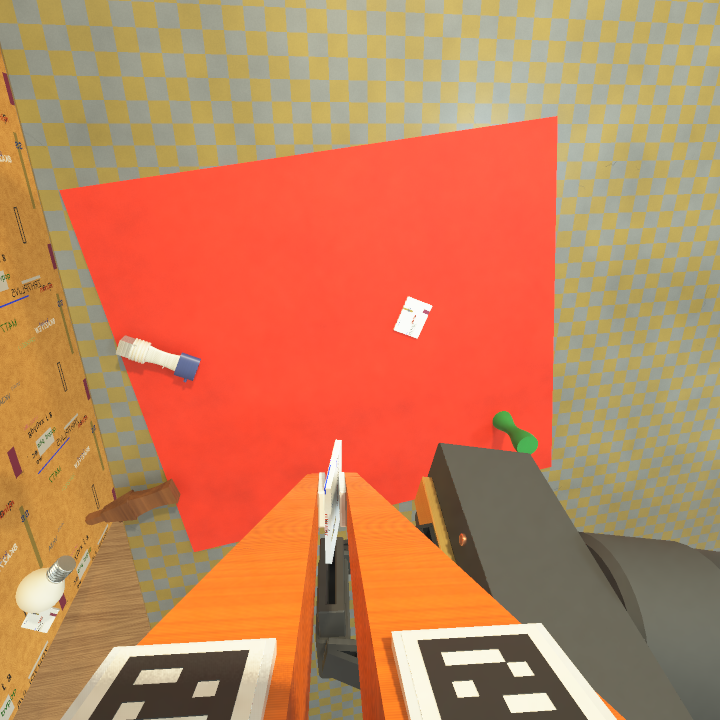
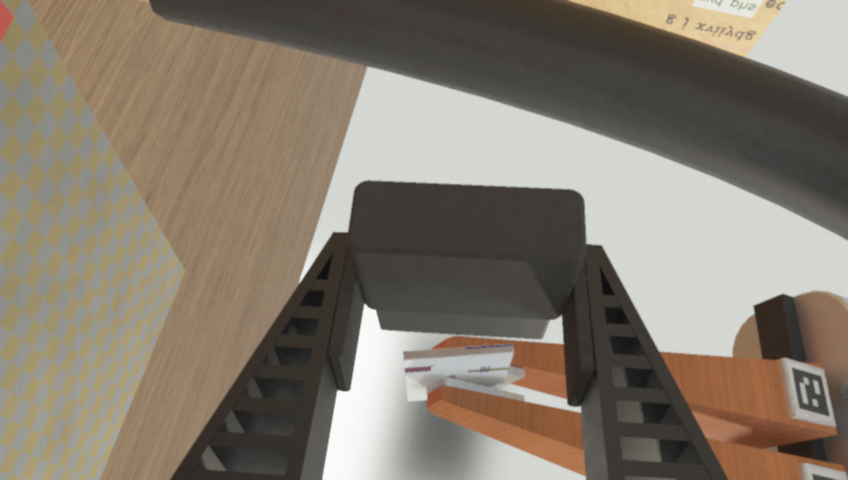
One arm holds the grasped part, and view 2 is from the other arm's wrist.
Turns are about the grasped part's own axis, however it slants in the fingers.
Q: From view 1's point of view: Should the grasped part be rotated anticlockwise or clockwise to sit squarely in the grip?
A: Anticlockwise

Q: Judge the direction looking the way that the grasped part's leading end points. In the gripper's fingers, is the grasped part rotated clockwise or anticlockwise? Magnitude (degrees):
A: 9.3° clockwise
